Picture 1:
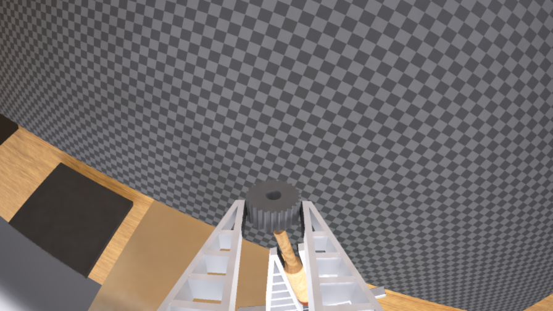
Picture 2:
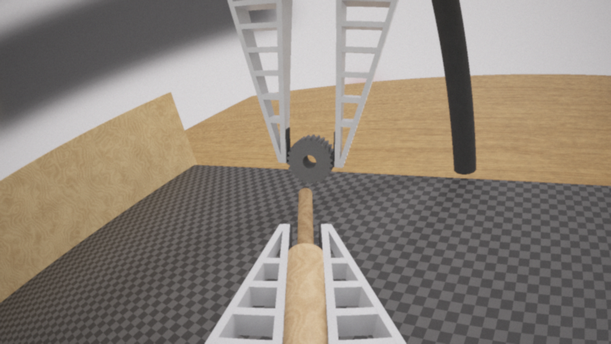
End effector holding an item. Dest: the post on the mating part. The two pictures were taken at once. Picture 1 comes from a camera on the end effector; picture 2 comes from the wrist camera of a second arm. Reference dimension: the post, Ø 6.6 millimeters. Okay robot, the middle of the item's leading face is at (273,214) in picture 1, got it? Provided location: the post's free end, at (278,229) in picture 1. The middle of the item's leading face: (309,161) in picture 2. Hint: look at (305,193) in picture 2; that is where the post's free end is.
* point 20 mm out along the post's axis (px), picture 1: (269,207)
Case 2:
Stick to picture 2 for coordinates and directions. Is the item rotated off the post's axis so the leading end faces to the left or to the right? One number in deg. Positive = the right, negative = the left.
-14.2
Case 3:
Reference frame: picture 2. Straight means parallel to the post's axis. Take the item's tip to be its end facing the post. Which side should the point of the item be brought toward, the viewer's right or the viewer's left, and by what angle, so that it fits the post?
The viewer's right, 14.2°
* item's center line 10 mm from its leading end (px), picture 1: (273,197)
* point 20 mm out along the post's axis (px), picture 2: (305,173)
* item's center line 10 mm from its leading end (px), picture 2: (313,157)
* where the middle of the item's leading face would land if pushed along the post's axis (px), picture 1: (282,237)
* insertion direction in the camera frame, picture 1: [0.23, 0.73, 0.65]
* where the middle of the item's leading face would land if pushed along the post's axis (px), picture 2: (309,183)
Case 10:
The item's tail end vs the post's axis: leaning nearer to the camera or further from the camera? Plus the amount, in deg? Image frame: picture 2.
further, 11.5°
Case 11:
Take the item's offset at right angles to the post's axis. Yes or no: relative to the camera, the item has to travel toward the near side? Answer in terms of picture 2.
No
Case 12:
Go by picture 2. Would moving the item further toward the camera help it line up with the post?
No
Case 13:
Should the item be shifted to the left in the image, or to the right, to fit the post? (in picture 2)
It should be shifted to the left.
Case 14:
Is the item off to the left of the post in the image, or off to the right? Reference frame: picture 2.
It's off to the right.
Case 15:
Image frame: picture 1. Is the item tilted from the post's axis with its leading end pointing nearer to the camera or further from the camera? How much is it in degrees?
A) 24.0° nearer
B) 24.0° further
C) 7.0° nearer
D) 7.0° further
C
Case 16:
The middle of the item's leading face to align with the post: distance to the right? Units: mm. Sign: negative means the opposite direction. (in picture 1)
0
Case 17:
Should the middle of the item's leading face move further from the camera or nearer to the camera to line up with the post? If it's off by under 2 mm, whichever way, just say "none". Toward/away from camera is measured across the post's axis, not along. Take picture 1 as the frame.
further
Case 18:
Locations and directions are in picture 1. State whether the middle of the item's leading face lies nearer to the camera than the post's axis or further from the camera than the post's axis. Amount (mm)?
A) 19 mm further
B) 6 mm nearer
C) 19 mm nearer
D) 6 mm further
B
